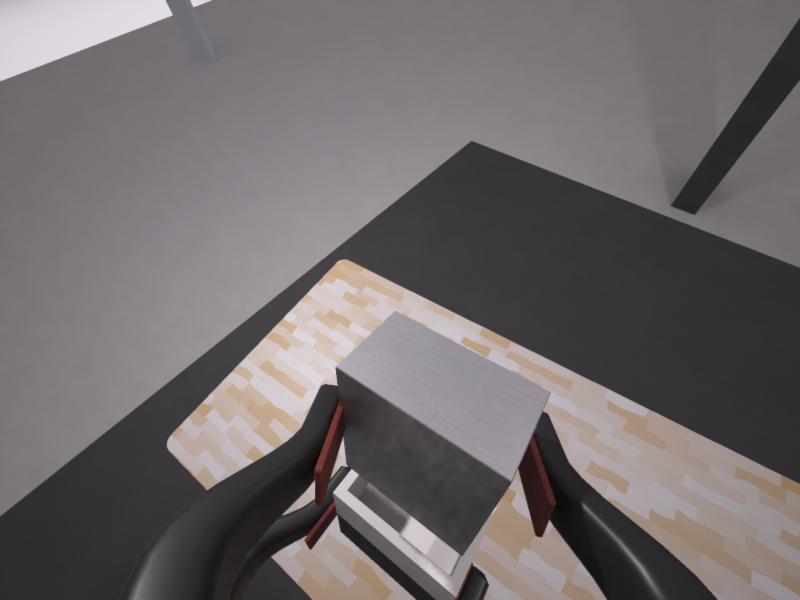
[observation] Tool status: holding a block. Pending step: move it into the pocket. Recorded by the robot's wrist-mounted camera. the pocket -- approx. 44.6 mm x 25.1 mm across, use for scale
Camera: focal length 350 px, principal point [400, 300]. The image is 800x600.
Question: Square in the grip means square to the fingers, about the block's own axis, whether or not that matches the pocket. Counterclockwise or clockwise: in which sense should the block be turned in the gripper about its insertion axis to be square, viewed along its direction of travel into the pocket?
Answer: Counterclockwise

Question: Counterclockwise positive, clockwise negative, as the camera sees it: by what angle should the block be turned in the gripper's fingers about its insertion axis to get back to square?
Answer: 29°
